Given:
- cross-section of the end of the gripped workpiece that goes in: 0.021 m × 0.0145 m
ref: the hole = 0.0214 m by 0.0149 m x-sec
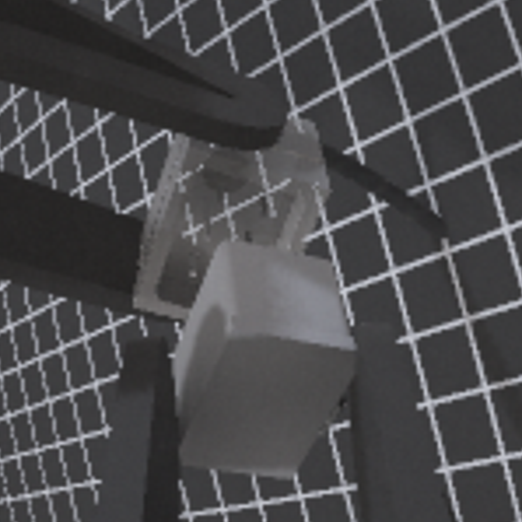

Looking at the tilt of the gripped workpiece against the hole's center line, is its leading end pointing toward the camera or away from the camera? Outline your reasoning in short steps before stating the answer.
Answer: Leading end at (250, 312)
10 mm back along its center line: (258, 371)
If it were straight, that would be at (253, 362)
The difference has a component of 9.2 px away from the camera
At about 6.8 px/mm, that's 9.2 / 6.8 = 1.4 mm
Its tail end leans asin(1.4 / 10) = 8° that way, so its leading end points toward the camera
Answer: toward
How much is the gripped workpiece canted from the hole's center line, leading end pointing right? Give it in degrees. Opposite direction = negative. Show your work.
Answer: Leading end at (250, 312)
10 mm back along its center line: (258, 371)
If it were straight, that would be at (253, 362)
The difference has a component of 5.6 px right
At about 8.73 px/mm, that's 5.6 / 8.73 = 0.6 mm
Its tail end leans asin(0.6 / 10) = 3° that way, so its leading end points left
Answer: -3
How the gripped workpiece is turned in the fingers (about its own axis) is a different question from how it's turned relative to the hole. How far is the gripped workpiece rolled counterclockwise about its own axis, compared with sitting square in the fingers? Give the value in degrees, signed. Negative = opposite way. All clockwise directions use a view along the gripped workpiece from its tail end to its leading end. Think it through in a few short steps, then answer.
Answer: Across its leading end, its midline runs from (193, 301) to (304, 322)
Square in the fingers, that would run from (191, 318) to (308, 306)
So it's rolled about 22° clockwise
Answer: -22
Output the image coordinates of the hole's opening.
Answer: (227, 250)
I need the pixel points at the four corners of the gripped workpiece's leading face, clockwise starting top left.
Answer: (220, 235), (336, 260), (275, 378), (170, 360)
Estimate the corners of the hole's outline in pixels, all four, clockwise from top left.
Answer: (200, 166), (308, 199), (253, 326), (152, 298)
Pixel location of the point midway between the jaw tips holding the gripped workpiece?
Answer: (261, 369)
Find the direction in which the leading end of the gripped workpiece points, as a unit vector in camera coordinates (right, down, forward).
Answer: [-0.13, -0.64, 0.75]
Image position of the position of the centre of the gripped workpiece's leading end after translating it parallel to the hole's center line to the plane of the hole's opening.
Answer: (247, 257)
